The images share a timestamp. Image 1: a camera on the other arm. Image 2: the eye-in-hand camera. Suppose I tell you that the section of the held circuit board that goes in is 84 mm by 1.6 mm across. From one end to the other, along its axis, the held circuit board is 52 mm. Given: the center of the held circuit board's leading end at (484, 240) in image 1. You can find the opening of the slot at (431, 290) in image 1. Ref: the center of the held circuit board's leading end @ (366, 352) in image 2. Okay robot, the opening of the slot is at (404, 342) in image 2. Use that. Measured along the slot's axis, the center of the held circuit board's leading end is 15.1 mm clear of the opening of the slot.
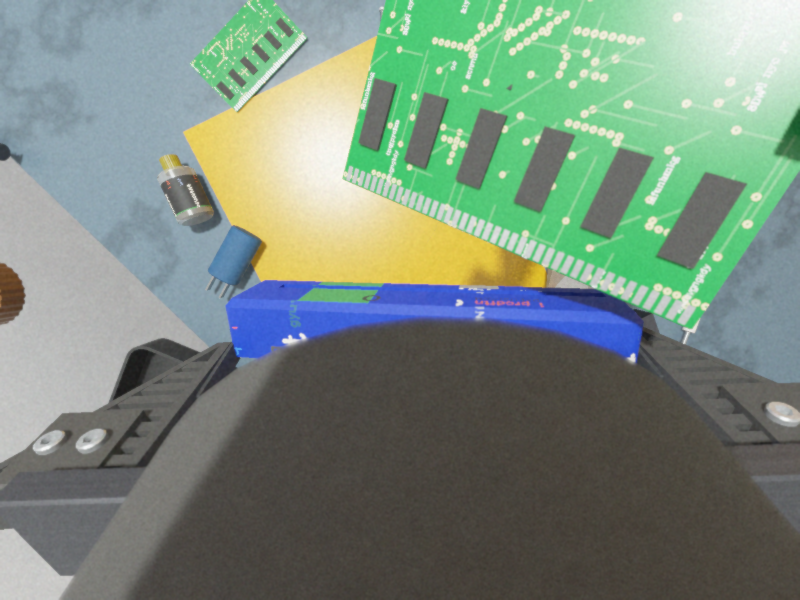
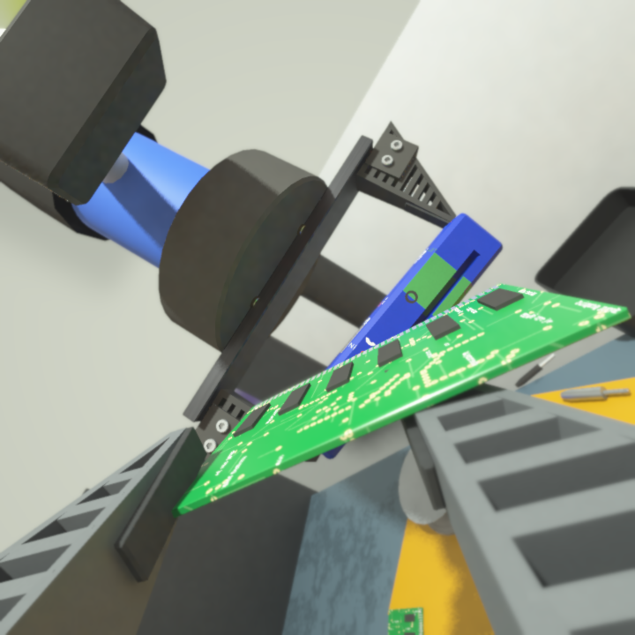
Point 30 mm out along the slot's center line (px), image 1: (430, 170)
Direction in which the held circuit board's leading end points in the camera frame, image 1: [-0.30, 0.88, 0.36]
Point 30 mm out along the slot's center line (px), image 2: (436, 338)
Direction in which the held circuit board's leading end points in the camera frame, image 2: [0.18, -0.16, 0.97]
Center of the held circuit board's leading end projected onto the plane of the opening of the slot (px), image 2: (358, 353)
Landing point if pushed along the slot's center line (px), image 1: (482, 304)

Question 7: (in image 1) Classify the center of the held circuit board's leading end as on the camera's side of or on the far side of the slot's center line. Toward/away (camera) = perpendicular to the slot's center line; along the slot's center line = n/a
Camera's side

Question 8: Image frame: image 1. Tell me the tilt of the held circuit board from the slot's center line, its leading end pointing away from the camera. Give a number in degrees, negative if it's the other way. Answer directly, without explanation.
1

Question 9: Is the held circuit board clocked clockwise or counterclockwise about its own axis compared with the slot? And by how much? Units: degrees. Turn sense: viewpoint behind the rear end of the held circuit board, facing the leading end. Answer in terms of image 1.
21° clockwise

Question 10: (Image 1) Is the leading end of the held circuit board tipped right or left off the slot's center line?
Left

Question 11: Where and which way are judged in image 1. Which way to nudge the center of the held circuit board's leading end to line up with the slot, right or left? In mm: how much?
12.7 mm left

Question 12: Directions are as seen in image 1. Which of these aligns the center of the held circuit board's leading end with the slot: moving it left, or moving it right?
Left

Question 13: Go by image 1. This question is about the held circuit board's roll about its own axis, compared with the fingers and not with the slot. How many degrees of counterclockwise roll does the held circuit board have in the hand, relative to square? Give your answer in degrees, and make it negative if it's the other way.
12

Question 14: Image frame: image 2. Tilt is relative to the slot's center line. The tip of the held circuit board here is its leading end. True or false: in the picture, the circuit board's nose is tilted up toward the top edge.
True

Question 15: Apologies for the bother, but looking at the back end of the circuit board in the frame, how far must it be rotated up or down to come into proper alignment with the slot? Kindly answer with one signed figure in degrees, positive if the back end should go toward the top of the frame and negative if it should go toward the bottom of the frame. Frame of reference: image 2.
+15°
